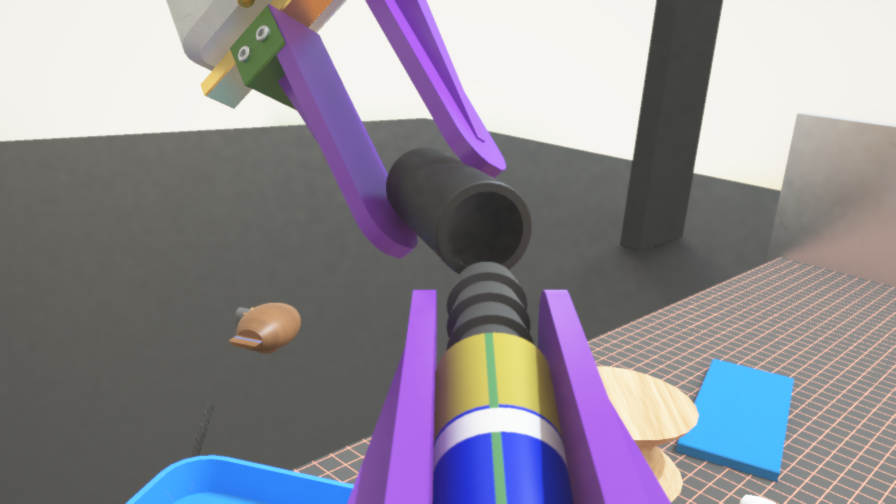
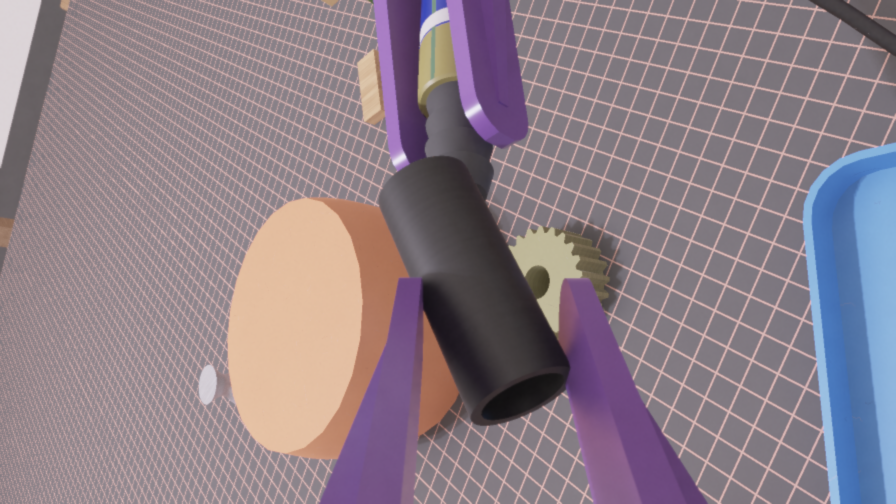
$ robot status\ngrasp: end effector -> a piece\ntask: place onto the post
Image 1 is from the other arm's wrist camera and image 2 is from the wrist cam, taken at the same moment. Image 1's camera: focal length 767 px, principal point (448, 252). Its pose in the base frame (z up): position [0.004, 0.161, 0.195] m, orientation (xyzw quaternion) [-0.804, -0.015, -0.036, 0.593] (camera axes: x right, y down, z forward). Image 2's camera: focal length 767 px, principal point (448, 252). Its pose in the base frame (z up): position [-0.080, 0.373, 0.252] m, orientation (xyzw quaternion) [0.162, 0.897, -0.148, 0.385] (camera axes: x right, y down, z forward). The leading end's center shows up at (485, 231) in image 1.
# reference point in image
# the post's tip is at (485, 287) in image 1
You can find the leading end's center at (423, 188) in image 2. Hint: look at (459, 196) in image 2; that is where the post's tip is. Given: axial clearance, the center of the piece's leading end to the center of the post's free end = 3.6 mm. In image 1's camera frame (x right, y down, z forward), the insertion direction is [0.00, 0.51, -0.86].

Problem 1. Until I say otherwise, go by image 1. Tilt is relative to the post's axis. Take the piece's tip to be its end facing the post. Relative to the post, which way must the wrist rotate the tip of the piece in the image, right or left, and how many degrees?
Left, 17 degrees

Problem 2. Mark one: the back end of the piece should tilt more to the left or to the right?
right

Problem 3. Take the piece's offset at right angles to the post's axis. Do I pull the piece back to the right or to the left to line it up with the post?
left

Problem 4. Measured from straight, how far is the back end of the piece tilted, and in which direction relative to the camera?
14°, away from the camera

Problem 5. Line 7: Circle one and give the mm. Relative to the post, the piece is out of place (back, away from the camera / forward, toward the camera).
Forward, toward the camera, 10 mm

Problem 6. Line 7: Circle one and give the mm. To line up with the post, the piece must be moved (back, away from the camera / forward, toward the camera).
Back, away from the camera, 10 mm
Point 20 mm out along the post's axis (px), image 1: (481, 236)
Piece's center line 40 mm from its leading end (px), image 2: (504, 358)
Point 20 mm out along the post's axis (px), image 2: (459, 278)
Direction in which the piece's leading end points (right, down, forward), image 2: [-0.37, -0.78, 0.51]
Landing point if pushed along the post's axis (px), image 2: (424, 174)
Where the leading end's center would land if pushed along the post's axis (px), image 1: (486, 240)

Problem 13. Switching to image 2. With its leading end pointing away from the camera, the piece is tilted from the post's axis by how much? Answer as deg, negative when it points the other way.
1
